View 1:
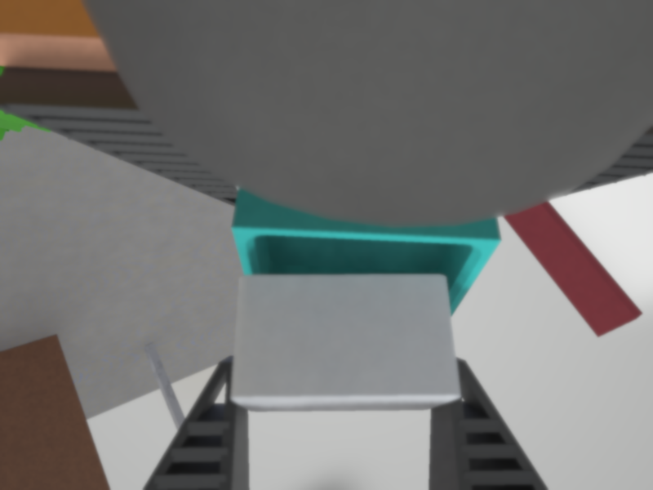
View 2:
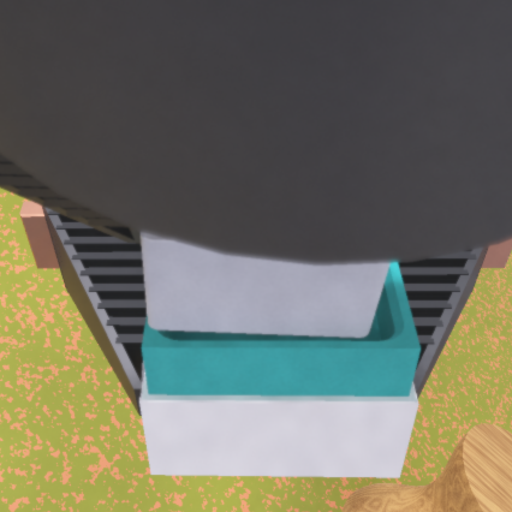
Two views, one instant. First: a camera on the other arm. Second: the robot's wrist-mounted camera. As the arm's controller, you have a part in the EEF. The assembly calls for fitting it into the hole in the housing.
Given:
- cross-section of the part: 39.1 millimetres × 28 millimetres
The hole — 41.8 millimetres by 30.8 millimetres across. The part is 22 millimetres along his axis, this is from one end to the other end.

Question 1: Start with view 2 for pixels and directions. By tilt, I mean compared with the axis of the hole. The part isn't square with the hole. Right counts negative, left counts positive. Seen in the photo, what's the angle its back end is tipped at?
-3°
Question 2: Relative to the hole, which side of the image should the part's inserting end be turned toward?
Right
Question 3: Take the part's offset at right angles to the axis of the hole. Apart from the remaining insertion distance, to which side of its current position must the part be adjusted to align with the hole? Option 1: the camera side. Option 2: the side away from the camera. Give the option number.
2
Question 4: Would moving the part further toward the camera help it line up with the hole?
No
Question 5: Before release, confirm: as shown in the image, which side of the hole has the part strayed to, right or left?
Left
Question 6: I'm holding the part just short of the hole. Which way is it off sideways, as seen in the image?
Left.
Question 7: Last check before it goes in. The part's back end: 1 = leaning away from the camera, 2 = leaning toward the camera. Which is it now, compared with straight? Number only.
2
